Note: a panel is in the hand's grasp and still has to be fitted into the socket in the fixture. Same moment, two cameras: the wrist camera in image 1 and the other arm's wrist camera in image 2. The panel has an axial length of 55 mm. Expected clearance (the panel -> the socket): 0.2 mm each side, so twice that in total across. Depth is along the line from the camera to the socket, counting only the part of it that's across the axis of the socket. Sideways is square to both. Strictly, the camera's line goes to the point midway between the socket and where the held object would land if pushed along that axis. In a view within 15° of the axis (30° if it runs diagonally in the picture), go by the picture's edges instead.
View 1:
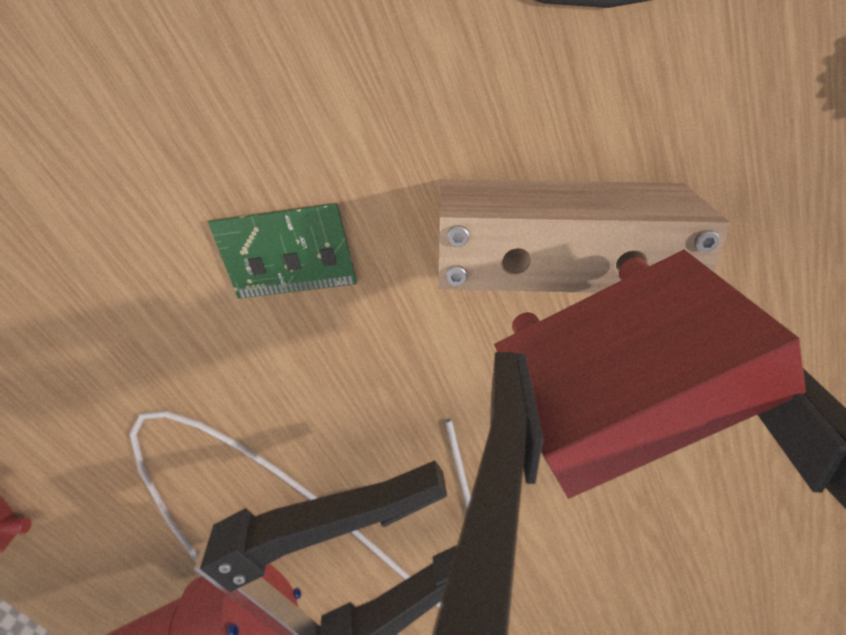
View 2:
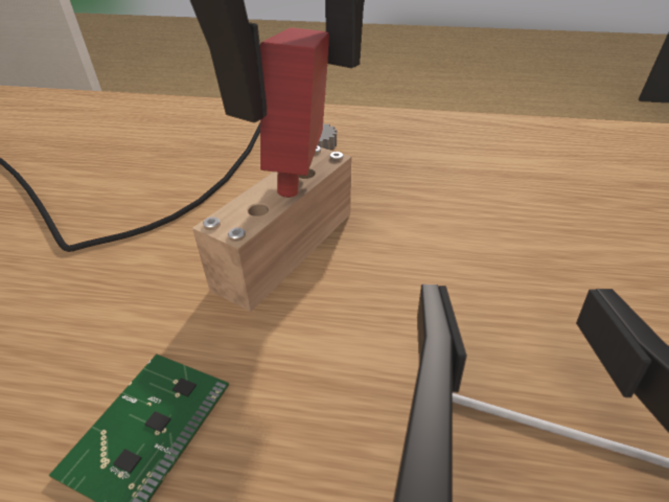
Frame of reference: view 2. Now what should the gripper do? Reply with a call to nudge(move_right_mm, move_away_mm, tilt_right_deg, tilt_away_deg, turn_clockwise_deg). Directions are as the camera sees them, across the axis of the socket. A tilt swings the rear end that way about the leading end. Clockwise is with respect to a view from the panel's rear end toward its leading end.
nudge(-5.4, 4.0, -6, -8, 27)
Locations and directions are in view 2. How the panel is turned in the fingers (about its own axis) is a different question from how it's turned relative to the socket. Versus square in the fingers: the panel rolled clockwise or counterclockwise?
counterclockwise
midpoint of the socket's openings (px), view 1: x=573, y=263
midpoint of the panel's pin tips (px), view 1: x=577, y=296
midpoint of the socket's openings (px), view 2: x=283, y=190
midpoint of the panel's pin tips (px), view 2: x=294, y=177
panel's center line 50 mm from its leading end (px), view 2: x=299, y=49
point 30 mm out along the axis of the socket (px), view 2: x=276, y=126
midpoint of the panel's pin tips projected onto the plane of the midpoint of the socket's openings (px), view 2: x=295, y=194
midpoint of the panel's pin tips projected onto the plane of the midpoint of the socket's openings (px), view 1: x=571, y=282
